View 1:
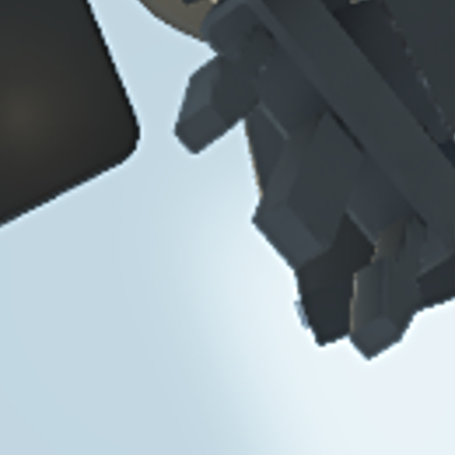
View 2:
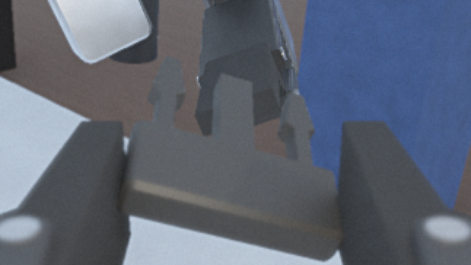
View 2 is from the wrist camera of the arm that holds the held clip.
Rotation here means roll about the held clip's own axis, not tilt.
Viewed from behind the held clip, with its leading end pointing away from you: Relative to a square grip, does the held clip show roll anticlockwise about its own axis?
no
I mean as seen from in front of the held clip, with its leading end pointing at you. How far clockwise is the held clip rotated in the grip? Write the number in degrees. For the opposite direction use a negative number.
-19.4
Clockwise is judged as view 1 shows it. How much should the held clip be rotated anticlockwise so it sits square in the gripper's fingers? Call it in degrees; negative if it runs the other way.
-19.4
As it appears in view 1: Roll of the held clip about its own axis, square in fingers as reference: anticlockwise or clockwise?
anticlockwise
